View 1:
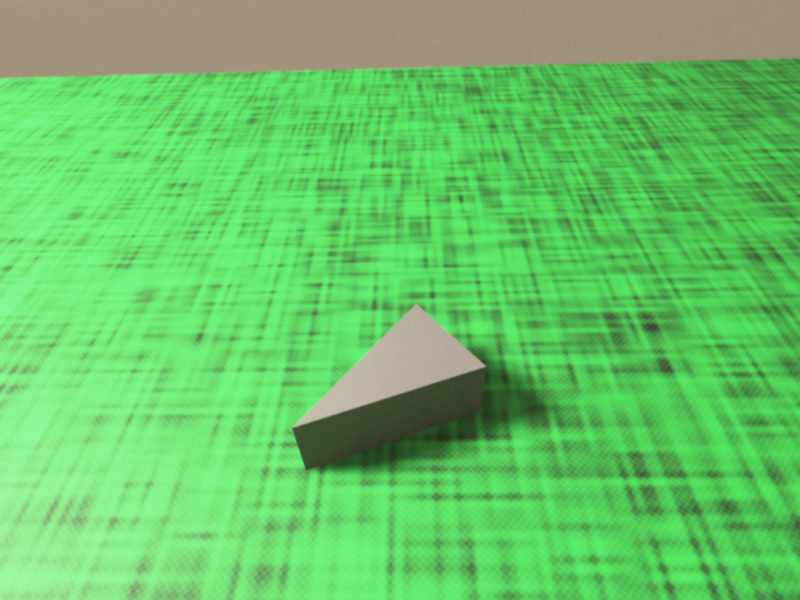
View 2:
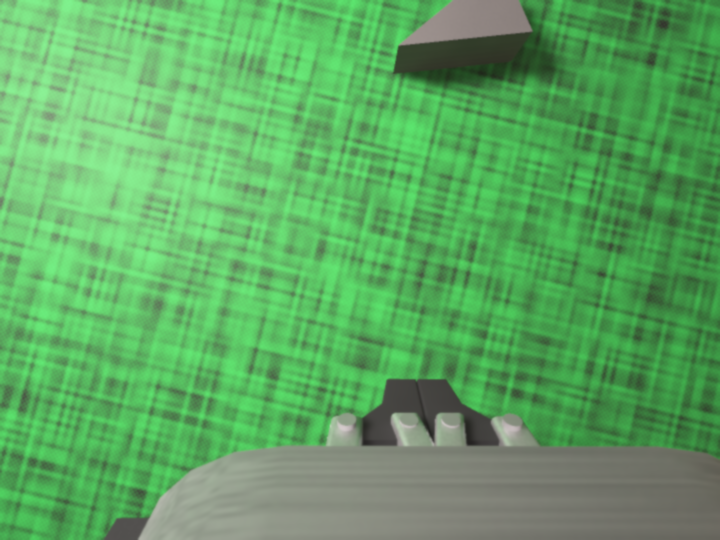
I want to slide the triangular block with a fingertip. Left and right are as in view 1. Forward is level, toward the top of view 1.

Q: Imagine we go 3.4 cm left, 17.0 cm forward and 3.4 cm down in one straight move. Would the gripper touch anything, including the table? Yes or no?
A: No
